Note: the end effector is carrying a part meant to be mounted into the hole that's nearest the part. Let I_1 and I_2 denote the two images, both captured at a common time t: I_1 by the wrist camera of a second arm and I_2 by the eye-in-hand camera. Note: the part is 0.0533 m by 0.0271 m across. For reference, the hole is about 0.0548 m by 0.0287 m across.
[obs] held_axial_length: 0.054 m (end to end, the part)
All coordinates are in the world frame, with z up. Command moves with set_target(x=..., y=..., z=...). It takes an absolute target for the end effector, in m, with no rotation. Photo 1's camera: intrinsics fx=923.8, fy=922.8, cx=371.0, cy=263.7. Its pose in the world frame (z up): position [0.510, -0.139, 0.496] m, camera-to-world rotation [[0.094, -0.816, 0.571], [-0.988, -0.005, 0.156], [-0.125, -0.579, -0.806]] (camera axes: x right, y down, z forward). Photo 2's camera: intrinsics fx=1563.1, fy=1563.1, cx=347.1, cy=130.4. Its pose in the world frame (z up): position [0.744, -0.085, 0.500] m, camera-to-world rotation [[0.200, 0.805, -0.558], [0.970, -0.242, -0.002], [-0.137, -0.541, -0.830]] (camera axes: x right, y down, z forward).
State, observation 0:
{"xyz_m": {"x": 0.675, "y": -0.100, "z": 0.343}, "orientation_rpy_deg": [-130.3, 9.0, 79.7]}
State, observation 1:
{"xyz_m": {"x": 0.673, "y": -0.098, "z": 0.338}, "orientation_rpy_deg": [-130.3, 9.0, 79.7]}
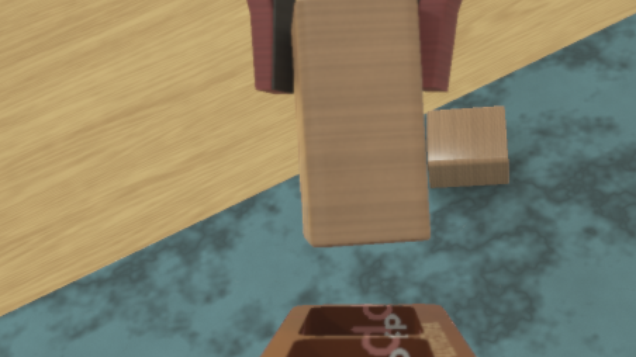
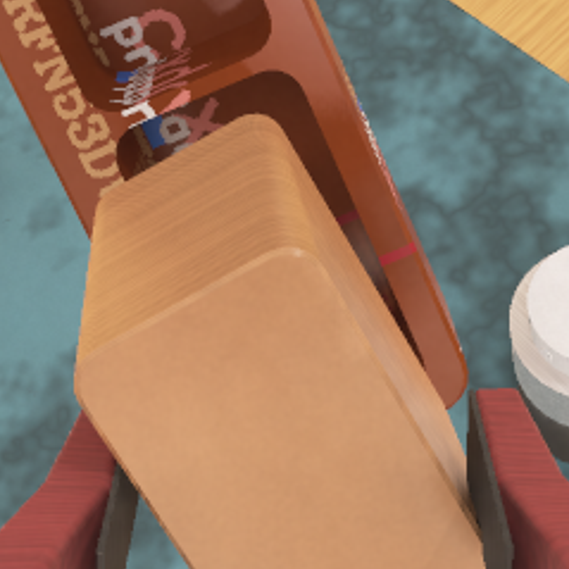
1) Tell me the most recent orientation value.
[-130.3, 9.0, 79.7]
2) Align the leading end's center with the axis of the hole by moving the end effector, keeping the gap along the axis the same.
set_target(x=0.673, y=-0.098, z=0.338)
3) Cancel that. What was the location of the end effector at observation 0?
{"x": 0.675, "y": -0.100, "z": 0.343}
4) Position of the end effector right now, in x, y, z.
{"x": 0.673, "y": -0.098, "z": 0.338}
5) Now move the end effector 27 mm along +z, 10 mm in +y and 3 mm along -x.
set_target(x=0.670, y=-0.088, z=0.365)
